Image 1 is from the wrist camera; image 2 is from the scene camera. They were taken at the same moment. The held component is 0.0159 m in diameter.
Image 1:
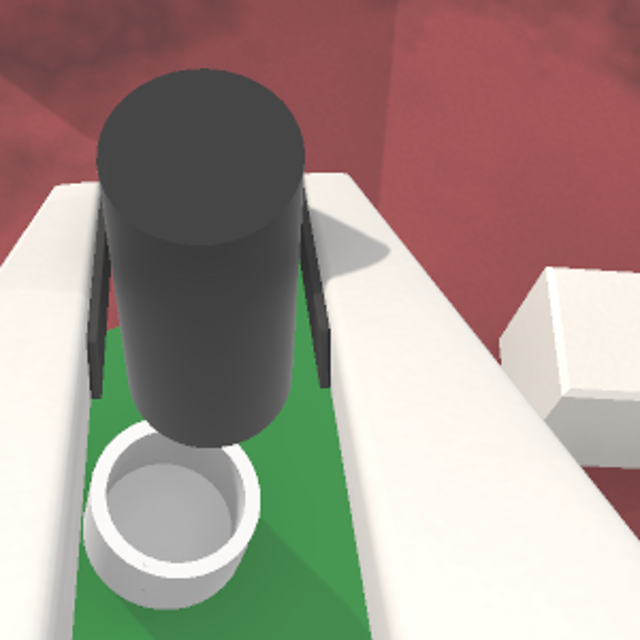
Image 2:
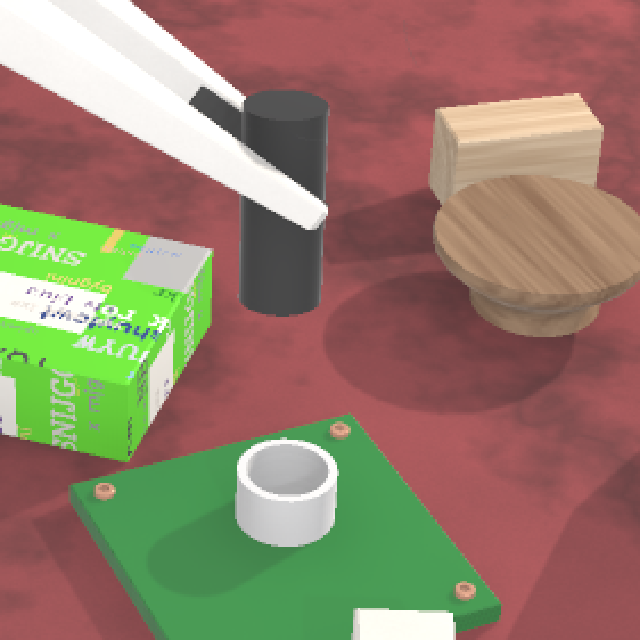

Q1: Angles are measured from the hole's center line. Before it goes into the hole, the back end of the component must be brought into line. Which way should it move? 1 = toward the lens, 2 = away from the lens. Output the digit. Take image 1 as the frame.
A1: 2

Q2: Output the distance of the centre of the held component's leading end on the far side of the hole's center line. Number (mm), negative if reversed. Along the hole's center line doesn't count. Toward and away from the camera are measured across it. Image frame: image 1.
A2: -3.6

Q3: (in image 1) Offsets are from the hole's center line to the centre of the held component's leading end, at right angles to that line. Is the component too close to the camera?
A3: Yes.

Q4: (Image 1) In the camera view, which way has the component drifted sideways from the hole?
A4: To the left

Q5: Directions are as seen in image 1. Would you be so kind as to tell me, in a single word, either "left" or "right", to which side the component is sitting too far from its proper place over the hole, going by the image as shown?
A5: left

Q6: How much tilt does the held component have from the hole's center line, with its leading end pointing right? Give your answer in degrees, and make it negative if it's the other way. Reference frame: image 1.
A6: +8.4

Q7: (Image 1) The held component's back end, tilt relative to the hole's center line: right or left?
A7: Left
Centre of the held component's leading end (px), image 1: (210, 371)
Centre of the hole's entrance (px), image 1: (176, 495)
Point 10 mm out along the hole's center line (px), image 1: (186, 462)
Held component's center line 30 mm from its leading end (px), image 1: (203, 216)
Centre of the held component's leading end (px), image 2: (279, 298)
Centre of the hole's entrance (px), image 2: (287, 469)
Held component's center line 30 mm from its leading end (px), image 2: (284, 152)
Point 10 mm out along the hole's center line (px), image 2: (289, 430)
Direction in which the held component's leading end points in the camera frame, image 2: [-0.05, 0.87, 0.48]
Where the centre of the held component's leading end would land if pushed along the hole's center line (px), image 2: (271, 464)
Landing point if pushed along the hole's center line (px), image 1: (161, 520)
